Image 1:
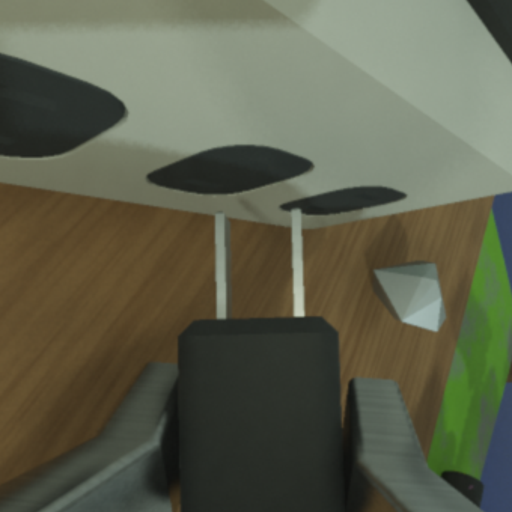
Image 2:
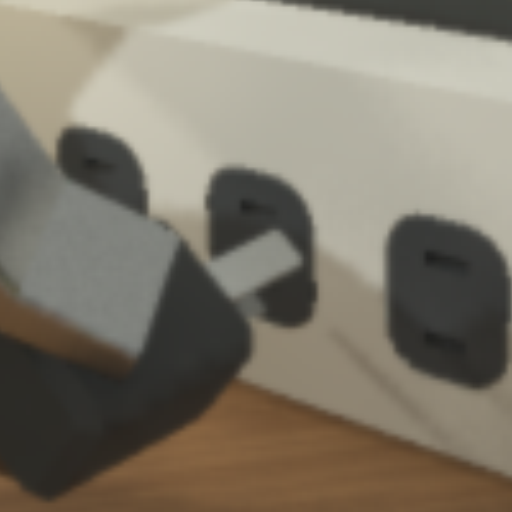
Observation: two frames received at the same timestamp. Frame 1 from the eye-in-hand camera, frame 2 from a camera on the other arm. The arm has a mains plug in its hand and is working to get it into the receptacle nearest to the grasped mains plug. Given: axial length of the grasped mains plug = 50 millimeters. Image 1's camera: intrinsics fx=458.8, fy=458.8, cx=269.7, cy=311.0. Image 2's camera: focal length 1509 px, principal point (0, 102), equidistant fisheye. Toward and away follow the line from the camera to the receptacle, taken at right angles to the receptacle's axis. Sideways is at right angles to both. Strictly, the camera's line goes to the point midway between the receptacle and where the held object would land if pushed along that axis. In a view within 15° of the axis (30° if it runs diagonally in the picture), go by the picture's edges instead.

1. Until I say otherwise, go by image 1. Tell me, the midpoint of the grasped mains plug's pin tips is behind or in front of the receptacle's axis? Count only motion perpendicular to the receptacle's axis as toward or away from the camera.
Behind
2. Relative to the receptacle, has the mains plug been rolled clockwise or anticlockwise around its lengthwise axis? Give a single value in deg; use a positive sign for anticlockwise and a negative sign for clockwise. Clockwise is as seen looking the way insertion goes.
-37
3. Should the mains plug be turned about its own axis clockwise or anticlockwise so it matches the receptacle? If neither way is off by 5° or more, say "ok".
Anticlockwise
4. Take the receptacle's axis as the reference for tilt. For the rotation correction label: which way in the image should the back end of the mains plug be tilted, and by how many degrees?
Right, 2°
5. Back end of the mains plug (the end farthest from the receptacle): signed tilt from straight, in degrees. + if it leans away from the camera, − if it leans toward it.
-4°
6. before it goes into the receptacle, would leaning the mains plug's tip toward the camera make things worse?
no
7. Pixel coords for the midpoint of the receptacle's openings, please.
(228, 174)
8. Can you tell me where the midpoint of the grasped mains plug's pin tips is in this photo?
(259, 214)
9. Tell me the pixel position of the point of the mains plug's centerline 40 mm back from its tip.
(265, 450)
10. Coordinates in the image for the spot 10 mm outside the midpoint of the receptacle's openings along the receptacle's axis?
(232, 236)
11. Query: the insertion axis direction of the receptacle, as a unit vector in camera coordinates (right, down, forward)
[-0.06, -1.00, -0.01]
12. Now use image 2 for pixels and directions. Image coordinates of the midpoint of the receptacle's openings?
(260, 249)
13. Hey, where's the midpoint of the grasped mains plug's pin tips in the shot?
(271, 271)
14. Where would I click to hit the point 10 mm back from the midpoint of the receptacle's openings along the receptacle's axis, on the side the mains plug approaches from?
(219, 273)
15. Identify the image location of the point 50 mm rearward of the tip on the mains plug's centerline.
(11, 401)
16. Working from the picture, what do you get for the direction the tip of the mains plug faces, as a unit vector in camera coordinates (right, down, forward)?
[0.77, -0.27, 0.57]
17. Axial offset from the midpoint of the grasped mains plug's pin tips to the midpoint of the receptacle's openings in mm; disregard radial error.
6 mm
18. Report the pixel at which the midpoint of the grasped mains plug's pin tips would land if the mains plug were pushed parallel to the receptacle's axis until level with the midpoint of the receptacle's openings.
(293, 257)
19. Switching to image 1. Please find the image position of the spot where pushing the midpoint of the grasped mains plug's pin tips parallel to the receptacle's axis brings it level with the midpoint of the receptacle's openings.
(257, 181)
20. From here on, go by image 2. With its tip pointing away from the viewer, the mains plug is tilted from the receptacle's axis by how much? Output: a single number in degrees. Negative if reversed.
-2
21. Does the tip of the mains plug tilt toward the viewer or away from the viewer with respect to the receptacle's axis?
Toward
